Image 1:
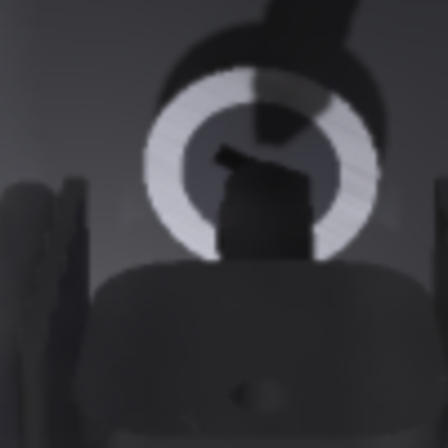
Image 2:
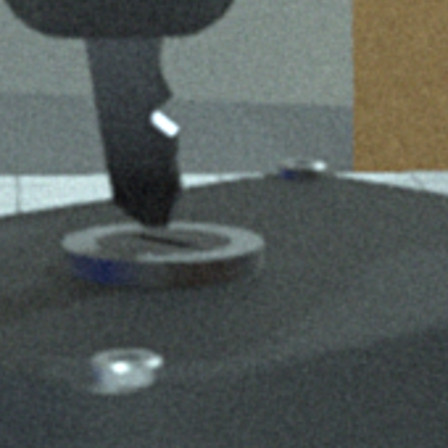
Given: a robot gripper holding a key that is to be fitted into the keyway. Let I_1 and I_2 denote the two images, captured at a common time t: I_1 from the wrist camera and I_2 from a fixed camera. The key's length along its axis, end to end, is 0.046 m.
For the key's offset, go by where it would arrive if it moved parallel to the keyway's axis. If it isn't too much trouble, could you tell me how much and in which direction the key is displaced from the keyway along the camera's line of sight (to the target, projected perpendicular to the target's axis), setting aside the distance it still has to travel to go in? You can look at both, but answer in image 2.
1 mm toward the camera
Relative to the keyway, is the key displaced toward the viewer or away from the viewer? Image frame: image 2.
Toward the viewer
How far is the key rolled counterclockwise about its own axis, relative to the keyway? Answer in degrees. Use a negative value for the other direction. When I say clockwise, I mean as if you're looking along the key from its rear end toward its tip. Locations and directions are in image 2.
27
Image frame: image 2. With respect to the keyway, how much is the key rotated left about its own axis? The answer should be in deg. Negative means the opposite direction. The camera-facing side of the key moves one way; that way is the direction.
-27
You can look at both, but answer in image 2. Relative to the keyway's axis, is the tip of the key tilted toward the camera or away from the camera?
away
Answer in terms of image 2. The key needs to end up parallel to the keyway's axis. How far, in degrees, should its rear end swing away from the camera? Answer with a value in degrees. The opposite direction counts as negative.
7
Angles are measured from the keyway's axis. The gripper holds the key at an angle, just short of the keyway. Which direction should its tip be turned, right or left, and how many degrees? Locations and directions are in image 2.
Left, 7 degrees
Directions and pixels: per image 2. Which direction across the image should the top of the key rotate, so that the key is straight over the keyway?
Right
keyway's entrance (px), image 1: [260, 173]
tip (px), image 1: [260, 173]
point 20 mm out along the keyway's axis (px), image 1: [244, 303]
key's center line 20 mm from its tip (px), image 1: [260, 272]
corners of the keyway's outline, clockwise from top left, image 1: [222, 142], [310, 184], [298, 203], [211, 161]
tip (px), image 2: [157, 225]
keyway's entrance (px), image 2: [163, 241]
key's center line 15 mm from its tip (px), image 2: [136, 91]
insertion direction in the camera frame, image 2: [-0.04, 0.96, 0.29]
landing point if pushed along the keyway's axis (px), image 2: [158, 243]
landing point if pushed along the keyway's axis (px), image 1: [261, 161]
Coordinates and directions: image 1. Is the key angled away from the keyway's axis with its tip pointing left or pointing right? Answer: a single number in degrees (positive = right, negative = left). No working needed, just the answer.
-3
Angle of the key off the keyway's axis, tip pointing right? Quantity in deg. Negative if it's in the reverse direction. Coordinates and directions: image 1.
-3
